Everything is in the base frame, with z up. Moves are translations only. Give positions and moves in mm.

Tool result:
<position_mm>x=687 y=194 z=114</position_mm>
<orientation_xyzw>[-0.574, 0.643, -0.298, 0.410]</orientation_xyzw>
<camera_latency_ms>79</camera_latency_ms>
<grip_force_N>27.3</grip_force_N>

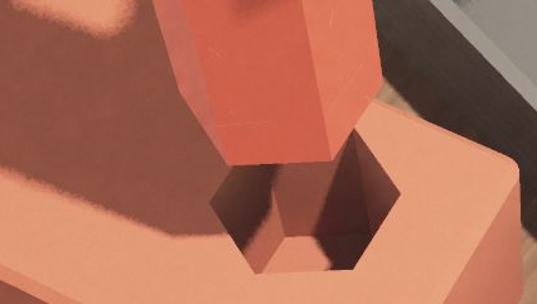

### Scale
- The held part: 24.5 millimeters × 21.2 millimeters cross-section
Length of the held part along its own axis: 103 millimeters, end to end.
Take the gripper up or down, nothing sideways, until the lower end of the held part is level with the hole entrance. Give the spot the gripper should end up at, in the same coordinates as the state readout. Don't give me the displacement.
x=687 y=194 z=89
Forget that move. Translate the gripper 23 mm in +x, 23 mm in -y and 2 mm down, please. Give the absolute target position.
x=710 y=171 z=112
